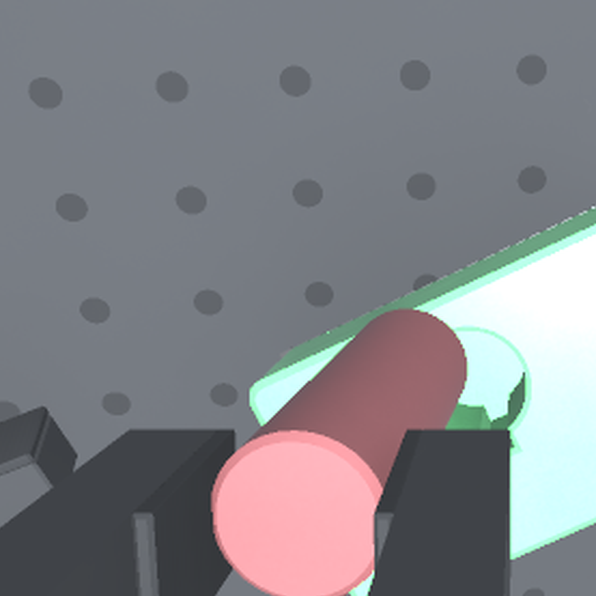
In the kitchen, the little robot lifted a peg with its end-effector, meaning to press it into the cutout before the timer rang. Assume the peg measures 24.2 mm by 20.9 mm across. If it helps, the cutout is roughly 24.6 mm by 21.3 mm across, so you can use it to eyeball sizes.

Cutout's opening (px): (468, 388)
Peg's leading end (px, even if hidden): (409, 365)
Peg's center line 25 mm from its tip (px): (380, 406)
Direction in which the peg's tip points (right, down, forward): [0.08, -0.23, 0.97]
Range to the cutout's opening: 20.0 cm
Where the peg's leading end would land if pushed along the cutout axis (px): (413, 357)
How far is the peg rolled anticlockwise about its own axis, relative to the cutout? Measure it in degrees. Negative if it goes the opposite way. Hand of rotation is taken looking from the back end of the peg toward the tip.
-25
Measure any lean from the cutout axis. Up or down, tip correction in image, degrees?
Down 2°
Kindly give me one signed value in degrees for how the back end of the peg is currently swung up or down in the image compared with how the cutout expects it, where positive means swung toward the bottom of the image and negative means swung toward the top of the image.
+2°
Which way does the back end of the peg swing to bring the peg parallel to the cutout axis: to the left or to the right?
Right
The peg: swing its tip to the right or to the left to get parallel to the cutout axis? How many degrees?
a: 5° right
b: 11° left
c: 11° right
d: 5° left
d
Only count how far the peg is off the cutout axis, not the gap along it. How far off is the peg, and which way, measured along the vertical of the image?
5.9 mm toward the top
